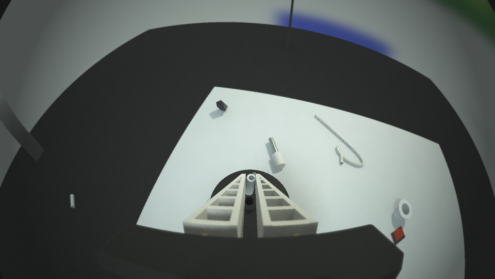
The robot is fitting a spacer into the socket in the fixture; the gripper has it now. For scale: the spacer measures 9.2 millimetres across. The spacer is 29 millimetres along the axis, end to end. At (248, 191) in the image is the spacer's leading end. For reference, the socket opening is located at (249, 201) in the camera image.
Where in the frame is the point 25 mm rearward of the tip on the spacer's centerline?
(251, 179)
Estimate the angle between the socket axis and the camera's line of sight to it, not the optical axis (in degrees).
20°
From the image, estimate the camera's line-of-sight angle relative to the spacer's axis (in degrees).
28°
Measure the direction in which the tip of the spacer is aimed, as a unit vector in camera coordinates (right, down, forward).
[-0.09, 0.68, 0.73]
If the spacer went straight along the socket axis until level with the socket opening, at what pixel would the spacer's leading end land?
(248, 202)
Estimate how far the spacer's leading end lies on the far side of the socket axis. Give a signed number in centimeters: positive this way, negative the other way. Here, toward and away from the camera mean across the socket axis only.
-0.14
